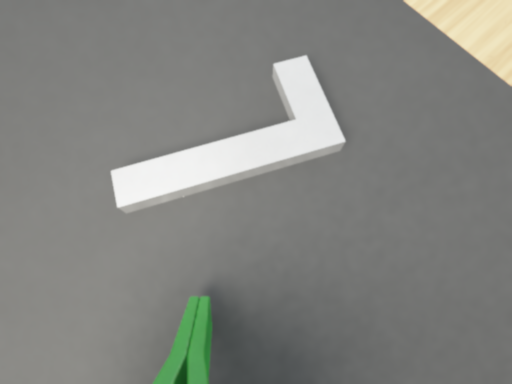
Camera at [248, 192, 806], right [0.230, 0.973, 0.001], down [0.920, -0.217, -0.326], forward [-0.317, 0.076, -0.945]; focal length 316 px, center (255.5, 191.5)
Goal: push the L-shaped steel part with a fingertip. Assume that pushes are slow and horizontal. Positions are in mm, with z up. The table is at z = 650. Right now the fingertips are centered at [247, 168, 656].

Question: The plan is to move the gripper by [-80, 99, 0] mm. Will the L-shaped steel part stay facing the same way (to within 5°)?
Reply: No
